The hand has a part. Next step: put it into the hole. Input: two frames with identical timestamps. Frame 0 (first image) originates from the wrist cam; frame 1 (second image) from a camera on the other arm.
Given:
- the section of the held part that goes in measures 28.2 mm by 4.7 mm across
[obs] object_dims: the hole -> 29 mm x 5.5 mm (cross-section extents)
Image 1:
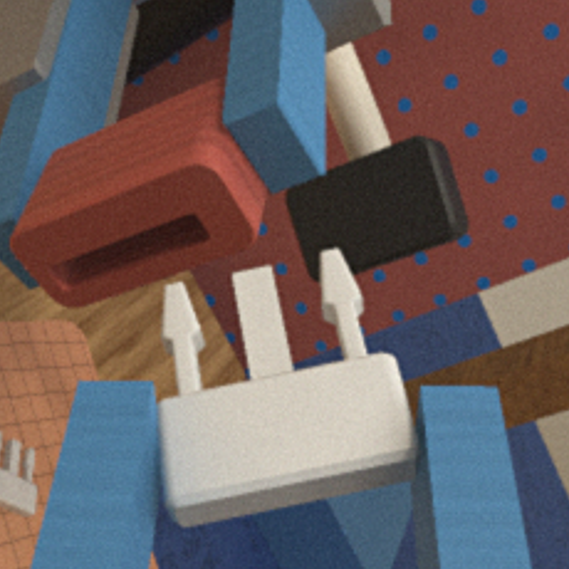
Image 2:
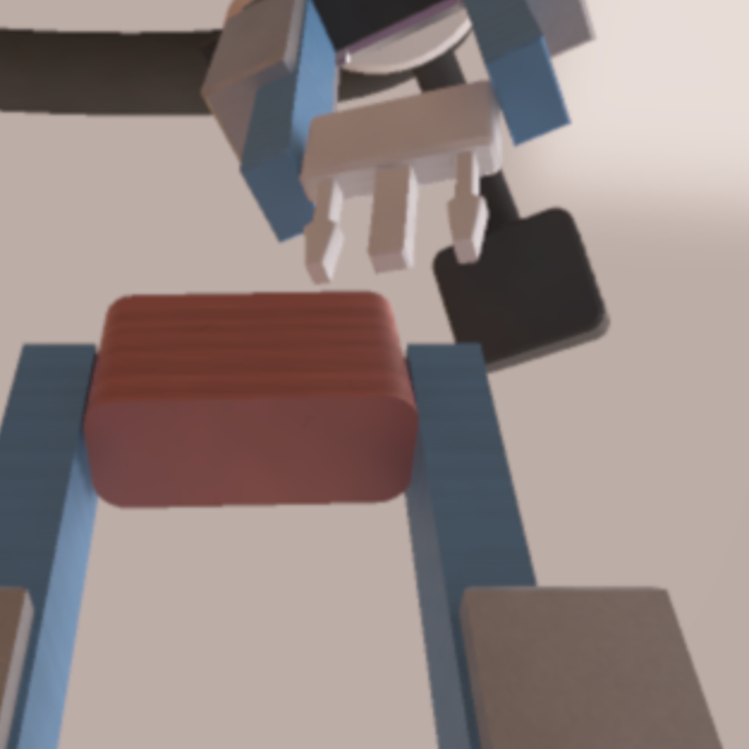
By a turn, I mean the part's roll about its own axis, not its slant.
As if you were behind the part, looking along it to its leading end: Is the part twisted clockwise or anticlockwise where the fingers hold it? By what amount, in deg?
7° anticlockwise

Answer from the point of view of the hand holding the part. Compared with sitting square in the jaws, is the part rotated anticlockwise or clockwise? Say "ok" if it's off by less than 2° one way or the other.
Anticlockwise

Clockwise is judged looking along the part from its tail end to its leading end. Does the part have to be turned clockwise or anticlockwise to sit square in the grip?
Clockwise

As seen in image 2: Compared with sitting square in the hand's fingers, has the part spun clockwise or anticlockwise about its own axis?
Clockwise
